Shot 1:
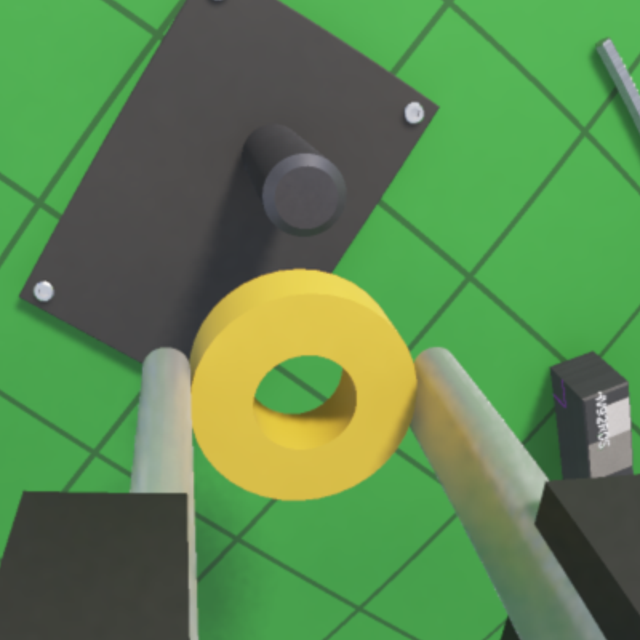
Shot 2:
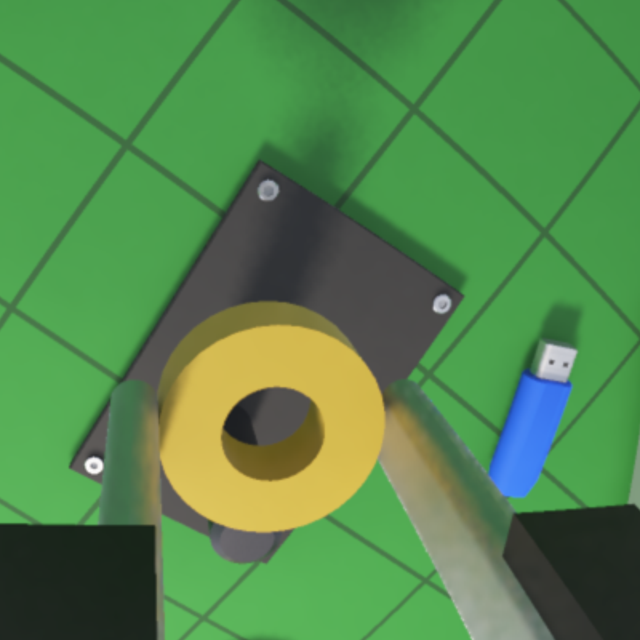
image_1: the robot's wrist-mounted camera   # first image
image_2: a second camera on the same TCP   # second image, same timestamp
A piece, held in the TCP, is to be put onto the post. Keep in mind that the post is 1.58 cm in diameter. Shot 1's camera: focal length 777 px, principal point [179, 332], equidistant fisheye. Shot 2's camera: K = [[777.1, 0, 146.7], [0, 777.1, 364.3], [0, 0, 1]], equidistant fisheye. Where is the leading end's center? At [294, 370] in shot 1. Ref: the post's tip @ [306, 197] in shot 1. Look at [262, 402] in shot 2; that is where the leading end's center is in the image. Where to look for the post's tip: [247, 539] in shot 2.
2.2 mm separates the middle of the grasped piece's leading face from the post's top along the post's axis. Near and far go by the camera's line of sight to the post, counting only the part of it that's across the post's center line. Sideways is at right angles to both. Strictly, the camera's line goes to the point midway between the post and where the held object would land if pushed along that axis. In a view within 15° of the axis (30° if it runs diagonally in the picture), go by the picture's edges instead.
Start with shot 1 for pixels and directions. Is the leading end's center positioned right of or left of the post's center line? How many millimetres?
Left, 16 mm

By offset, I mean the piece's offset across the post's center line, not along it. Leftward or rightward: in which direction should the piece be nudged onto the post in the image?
Rightward
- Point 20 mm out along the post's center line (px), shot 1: [325, 222]
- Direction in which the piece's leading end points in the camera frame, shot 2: [0.00, -0.36, 0.93]

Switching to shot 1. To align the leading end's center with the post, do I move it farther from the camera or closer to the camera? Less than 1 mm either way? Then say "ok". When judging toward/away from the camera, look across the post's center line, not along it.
Closer
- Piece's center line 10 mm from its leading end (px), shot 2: [270, 425]
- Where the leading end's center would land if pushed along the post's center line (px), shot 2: [261, 398]
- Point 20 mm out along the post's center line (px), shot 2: [258, 597]
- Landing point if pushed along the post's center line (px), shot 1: [293, 366]

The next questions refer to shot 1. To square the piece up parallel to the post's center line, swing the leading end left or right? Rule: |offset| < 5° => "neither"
neither

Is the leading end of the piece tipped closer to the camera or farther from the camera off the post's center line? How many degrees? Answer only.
0°
